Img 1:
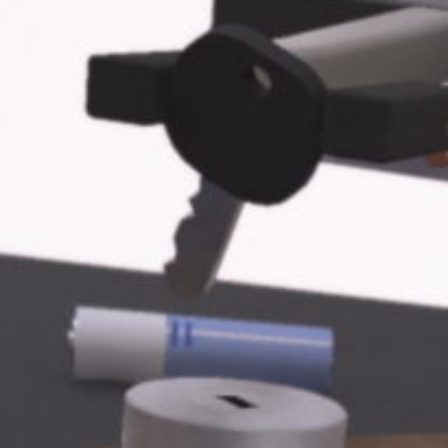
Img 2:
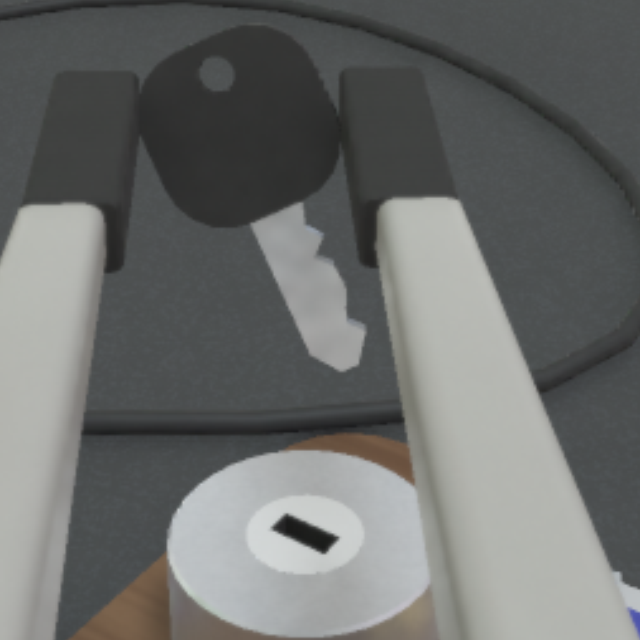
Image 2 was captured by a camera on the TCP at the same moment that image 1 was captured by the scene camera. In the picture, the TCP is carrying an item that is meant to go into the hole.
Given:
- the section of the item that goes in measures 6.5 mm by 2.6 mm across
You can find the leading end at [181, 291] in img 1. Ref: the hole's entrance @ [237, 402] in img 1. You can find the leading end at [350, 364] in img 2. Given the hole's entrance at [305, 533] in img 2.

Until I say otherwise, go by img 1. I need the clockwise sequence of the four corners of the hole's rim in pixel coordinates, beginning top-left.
[214, 396], [235, 395], [261, 408], [240, 408]
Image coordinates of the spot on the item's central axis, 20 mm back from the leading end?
[227, 170]
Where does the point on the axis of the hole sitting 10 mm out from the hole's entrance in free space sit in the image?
[243, 329]
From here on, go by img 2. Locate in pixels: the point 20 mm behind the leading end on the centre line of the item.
[272, 196]
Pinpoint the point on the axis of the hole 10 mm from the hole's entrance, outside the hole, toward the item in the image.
[304, 456]
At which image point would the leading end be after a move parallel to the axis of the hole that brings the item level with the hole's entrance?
[348, 480]
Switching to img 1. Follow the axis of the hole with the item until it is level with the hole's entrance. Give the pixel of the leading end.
[173, 406]
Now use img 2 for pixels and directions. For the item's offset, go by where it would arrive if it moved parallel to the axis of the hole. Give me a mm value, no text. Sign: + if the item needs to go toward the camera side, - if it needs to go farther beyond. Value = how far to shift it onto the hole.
8.8
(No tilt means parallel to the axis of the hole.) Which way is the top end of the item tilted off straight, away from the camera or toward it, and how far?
Away from the camera, 19 degrees
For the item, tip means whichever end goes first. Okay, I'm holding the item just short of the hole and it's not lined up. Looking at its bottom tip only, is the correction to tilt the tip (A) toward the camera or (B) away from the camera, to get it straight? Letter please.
B
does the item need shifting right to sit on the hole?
no
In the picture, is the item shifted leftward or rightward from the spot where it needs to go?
It's shifted rightward.
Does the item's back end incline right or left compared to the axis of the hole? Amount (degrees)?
25° left
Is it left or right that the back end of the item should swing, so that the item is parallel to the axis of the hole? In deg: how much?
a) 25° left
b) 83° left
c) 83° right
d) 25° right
d
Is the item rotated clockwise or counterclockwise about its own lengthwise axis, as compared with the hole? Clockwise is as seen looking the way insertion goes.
Counterclockwise
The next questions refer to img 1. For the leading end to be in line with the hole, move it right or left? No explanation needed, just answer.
Right
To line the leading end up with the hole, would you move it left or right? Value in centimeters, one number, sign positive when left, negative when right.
-0.83
